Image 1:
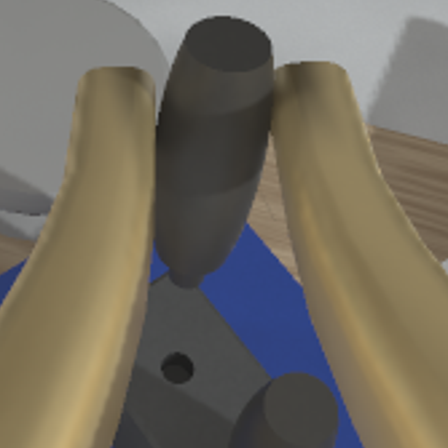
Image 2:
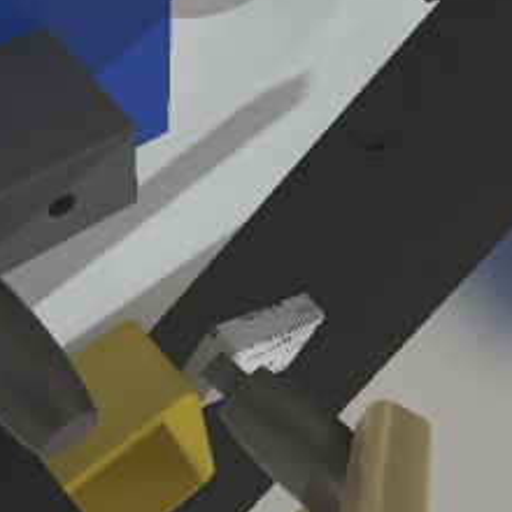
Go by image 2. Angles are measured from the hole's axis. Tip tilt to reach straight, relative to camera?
12° away from the camera.

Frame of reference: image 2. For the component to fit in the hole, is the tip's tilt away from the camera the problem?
No

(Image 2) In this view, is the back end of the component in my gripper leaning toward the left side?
No

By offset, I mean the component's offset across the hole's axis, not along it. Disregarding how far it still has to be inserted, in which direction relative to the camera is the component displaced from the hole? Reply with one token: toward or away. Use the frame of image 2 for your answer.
toward

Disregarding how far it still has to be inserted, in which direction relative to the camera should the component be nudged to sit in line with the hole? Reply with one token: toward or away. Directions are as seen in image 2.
away

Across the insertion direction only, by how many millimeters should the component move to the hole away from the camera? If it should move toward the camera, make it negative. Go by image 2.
+1.5 mm

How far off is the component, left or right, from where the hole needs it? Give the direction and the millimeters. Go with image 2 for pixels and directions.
1.1 mm right

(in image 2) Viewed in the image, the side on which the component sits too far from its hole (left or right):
Right

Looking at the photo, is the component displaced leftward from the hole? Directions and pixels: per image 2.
No
